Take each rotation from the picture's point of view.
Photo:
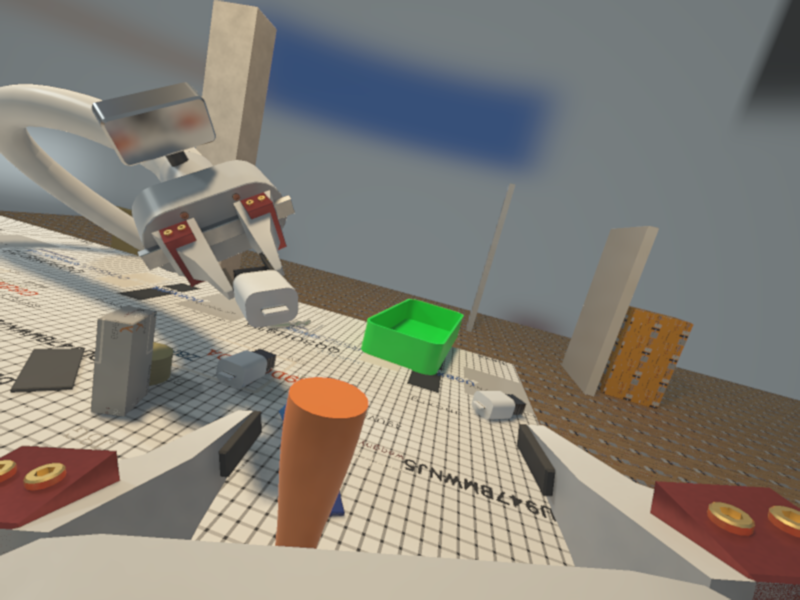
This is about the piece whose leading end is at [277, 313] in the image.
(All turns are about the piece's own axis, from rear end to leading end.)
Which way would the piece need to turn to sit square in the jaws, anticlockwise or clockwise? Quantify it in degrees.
18 degrees anticlockwise
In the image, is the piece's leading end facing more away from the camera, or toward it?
toward
